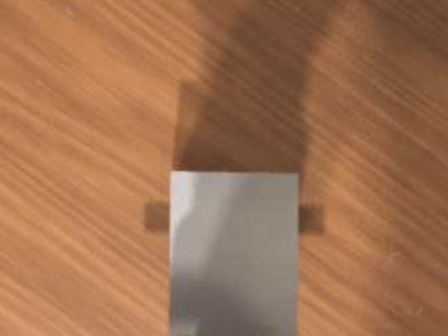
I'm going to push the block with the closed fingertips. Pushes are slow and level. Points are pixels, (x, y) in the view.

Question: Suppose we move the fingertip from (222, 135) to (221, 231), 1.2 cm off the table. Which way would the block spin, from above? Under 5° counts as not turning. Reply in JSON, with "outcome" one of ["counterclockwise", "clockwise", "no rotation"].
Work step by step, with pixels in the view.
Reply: In the view, it goes mostly down.
The center of mass is at (225, 250). Projected to the push's height, it's at (220, 249).
The push's line passes through the center of mass.
Pushing down, through the center of mass, slides it with almost no turn.
Answer: {"outcome": "no rotation"}
